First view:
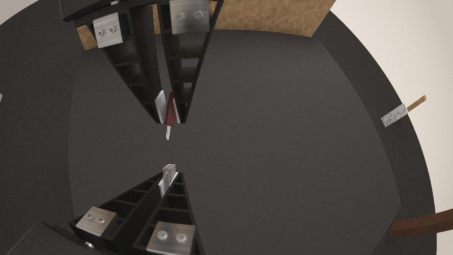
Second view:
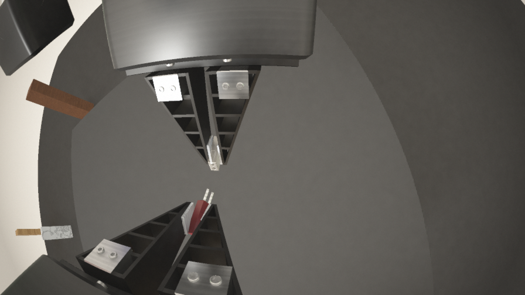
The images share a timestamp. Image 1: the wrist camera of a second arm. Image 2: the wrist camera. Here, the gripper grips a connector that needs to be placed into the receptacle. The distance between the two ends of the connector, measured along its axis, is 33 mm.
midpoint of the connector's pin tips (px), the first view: [167, 138]
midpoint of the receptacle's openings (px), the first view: [169, 165]
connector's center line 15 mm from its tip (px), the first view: [170, 117]
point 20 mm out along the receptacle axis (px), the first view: [167, 138]
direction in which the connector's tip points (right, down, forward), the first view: [-0.17, 0.98, 0.03]
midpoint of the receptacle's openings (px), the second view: [213, 166]
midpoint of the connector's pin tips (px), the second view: [210, 191]
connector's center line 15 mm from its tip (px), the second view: [203, 210]
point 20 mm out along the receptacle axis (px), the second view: [208, 191]
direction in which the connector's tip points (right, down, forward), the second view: [0.20, -0.78, 0.60]
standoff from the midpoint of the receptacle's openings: 20 mm
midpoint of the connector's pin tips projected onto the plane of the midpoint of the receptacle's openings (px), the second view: [214, 167]
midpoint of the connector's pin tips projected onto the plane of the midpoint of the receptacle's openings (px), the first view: [168, 165]
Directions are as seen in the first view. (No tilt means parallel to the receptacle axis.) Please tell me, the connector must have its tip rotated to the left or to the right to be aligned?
To the right.
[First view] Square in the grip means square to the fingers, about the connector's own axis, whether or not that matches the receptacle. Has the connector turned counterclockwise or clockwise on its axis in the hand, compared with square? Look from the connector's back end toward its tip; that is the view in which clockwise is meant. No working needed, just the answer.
counterclockwise
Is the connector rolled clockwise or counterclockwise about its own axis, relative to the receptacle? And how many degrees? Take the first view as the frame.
Unclear from this view: probably between 19.0° counterclockwise and 52.0° counterclockwise. I'd look again from closer, or from another side.
